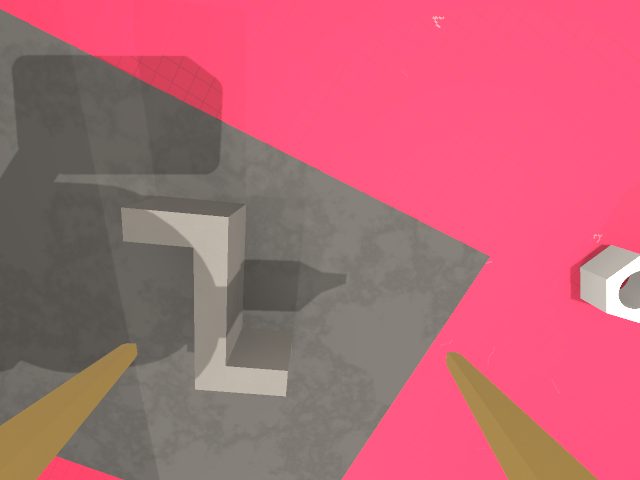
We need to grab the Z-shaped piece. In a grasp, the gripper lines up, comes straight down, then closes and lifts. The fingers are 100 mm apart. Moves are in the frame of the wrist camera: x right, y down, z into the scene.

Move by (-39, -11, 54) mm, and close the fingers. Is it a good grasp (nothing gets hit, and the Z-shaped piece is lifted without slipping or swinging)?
Yes.

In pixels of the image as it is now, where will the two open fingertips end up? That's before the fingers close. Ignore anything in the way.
(119, 289) and (325, 295)

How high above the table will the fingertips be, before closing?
17 mm
